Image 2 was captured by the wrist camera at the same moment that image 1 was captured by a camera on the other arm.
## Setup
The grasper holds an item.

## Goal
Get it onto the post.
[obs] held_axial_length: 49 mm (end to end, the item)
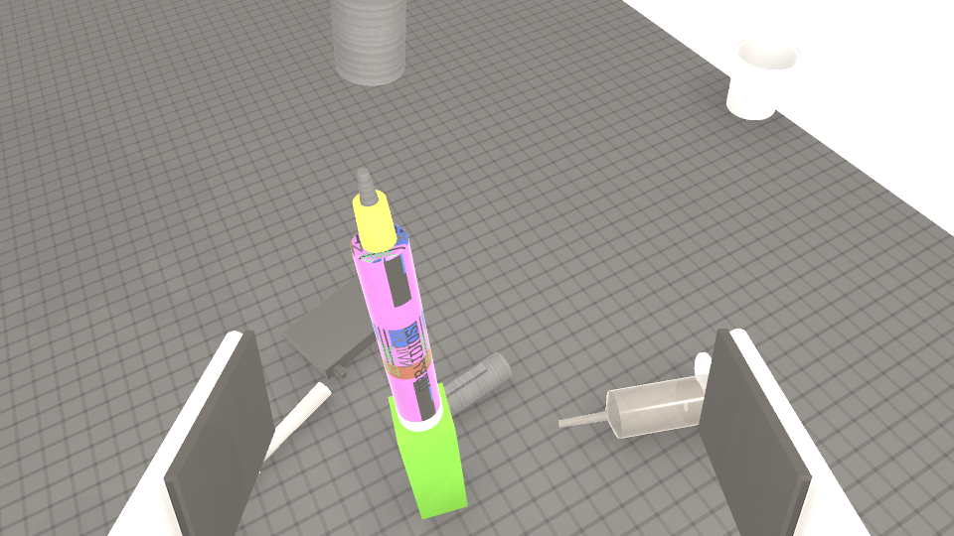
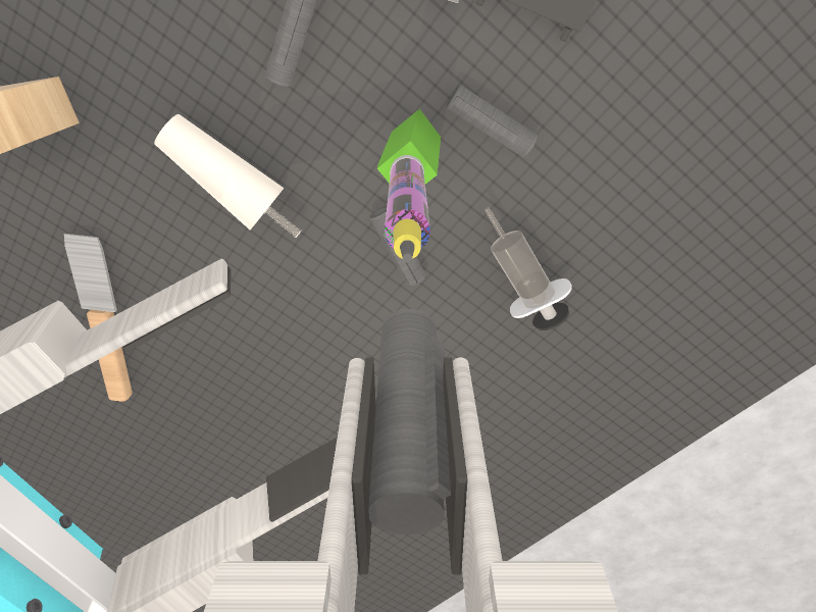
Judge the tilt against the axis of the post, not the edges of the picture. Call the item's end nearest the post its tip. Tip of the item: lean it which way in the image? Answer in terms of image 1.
Right
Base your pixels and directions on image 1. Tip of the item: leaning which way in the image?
Left
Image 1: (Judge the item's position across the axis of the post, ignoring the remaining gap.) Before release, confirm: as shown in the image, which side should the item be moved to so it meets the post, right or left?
Left
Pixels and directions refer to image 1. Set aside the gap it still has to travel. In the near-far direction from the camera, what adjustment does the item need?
Move it farther from the camera.
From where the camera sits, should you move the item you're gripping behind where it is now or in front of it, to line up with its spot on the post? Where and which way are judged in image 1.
Behind
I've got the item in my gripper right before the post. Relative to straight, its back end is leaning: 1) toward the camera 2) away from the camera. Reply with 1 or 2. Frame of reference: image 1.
1
